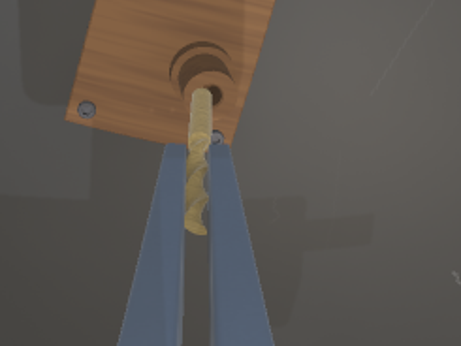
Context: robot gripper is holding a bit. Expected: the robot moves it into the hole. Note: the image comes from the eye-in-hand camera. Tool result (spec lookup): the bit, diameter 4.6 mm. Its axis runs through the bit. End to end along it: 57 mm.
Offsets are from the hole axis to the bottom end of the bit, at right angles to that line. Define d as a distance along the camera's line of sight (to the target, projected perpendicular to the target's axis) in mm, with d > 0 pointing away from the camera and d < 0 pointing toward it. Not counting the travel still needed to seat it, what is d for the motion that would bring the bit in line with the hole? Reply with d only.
5
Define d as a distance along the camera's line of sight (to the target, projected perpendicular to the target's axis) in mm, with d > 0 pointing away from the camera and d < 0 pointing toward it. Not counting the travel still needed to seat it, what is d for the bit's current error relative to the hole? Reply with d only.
-5
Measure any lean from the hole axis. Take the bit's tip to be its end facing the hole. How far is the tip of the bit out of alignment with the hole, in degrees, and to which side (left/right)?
8 degrees, right
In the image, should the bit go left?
No
